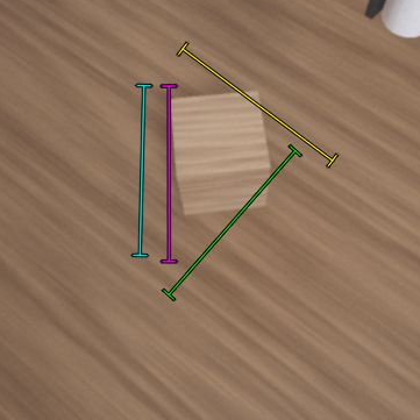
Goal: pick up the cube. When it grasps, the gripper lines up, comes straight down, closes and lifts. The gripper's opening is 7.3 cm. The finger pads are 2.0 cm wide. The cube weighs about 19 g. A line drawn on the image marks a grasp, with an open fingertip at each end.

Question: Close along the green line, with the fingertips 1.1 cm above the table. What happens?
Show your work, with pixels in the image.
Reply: Open fingertips: [168, 294] and [295, 150]
Way in: clear.
The fingers overlap it by 2.0 cm from their tips.
They only catch its edge, so the first finger pushes it aside.
Answer: A finger catches its edge, and pushes it aside.
